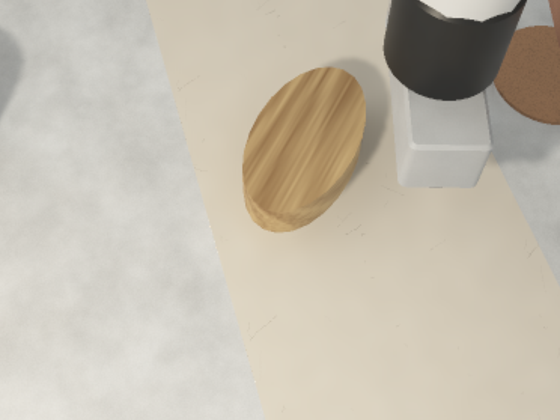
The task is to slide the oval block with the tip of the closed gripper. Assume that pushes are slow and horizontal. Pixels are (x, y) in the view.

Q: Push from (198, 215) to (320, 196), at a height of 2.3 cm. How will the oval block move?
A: It slides, and turns counterclockwise by about 35° (seen from above).
